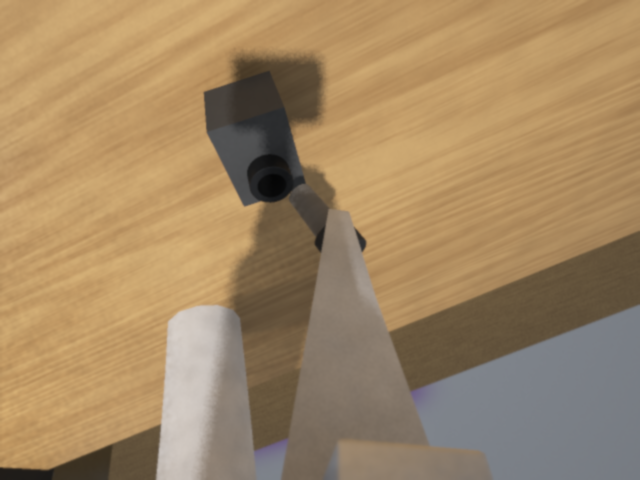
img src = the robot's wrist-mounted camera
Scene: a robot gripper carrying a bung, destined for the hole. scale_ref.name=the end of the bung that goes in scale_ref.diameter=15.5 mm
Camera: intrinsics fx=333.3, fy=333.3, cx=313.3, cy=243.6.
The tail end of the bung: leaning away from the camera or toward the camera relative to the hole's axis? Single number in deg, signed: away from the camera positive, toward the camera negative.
+14.4
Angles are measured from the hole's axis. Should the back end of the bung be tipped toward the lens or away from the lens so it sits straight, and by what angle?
Toward the lens, 14.4°
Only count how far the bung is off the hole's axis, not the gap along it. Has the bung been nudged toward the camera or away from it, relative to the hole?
Away from it
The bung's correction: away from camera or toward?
Toward the camera.
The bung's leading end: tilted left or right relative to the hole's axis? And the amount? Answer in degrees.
Left, 17.9°
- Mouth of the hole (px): (272, 185)
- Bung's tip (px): (299, 193)
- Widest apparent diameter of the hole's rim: 29 px
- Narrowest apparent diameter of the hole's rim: 23 px
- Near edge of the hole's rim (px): (268, 174)
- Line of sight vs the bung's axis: 57.8°
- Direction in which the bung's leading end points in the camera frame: [-0.56, -0.72, 0.41]
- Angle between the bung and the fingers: 41.3°
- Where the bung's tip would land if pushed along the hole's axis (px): (296, 183)
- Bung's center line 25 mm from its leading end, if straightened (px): (310, 224)
